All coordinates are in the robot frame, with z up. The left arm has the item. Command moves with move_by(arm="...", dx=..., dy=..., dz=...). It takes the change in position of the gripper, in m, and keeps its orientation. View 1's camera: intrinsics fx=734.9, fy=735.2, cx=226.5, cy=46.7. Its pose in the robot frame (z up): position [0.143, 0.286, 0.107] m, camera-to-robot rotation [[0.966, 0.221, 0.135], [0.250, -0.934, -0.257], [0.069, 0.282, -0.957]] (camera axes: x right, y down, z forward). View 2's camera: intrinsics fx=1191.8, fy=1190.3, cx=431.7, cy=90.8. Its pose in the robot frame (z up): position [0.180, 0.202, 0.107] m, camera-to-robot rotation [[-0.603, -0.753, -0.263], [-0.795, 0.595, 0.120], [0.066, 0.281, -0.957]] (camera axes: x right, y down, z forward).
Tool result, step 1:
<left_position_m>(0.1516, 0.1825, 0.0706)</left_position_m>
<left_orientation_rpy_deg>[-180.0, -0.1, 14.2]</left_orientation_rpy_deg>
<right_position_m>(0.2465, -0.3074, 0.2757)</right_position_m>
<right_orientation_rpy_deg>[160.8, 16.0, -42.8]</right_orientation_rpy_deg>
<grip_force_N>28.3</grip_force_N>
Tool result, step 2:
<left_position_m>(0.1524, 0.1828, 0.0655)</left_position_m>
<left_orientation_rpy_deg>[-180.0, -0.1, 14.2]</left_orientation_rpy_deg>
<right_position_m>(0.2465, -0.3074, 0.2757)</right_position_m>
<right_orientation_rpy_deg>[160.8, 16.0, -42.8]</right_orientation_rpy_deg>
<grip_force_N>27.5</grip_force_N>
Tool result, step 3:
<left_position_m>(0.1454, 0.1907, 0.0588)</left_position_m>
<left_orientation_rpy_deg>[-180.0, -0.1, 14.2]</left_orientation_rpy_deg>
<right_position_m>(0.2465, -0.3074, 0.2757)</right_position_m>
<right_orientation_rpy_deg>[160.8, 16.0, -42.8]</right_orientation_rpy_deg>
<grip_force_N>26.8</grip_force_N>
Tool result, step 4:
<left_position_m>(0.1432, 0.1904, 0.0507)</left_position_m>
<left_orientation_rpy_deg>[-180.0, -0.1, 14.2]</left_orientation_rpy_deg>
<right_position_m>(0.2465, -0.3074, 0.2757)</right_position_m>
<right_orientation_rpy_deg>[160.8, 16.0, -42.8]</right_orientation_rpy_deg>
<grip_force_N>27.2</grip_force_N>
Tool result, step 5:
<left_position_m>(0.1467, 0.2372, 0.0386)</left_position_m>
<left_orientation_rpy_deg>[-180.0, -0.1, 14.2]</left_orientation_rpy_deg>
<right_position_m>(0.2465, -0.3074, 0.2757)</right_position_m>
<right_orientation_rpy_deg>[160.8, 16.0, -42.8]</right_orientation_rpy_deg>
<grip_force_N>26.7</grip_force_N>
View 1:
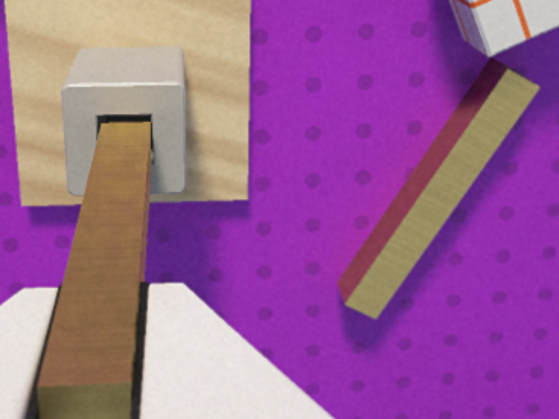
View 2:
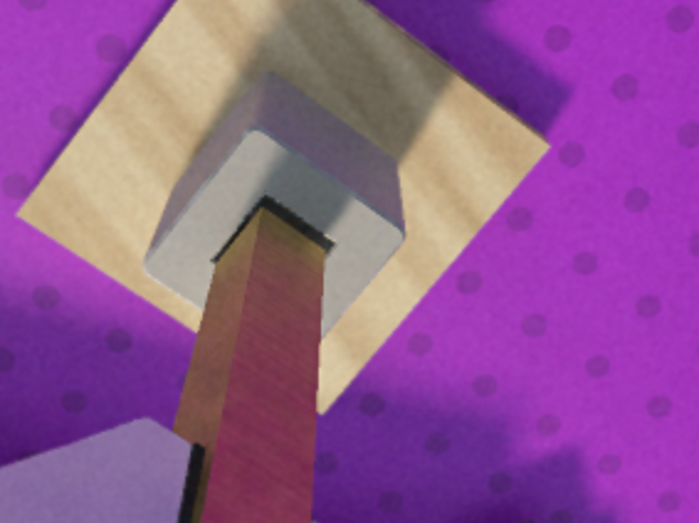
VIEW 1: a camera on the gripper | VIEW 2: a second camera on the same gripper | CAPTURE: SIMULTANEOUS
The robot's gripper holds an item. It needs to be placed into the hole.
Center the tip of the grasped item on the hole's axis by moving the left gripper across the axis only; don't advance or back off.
move_by(arm="left", dx=-0.0003, dy=-0.0001, dz=0.0000)
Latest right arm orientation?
[160.8, 16.0, -42.8]
